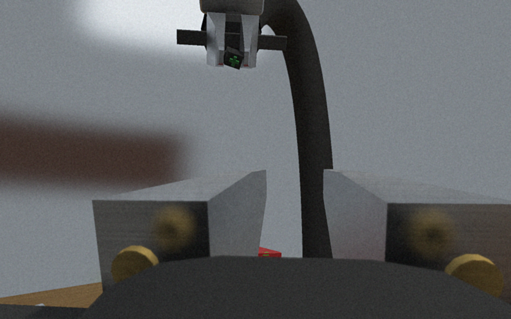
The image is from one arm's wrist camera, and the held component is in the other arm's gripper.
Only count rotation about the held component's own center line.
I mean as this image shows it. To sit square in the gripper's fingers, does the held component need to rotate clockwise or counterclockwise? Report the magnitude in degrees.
15 degrees counterclockwise
